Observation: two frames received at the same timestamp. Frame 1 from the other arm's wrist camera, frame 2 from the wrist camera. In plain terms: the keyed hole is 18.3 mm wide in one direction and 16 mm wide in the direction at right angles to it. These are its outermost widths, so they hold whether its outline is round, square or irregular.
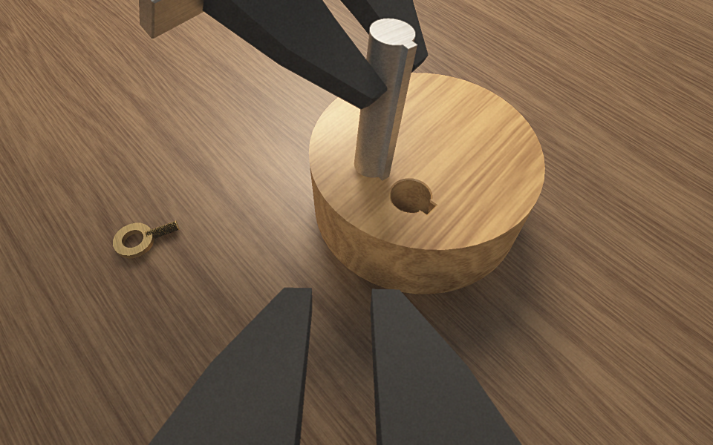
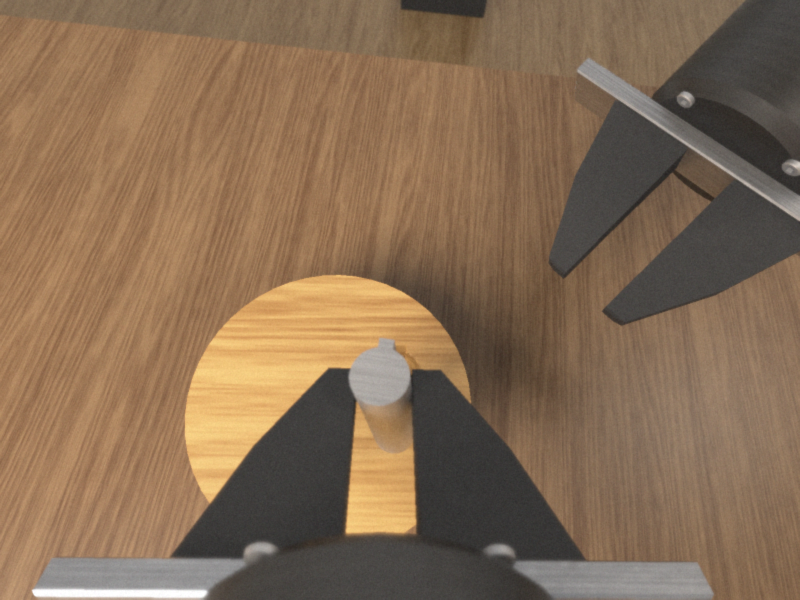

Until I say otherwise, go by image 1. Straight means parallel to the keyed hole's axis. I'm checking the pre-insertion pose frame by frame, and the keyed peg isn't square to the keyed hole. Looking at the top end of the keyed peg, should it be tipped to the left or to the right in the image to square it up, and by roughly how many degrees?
To the left, about 4°
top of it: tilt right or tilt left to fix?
left
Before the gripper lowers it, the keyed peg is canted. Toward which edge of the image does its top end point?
Right
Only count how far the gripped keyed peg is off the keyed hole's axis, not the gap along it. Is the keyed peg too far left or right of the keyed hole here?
left
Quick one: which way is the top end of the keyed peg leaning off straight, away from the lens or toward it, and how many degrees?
Away from the lens, 3°
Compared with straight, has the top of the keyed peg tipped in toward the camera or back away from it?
It has tipped 3 degrees back away from the camera.
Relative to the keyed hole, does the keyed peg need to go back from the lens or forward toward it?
Forward toward the lens, 12.9 mm.
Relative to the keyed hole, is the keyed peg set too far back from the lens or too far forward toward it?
Too far back from the lens, 12.9 mm.
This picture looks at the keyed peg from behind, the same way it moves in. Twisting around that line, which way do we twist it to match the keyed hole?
Counterclockwise.
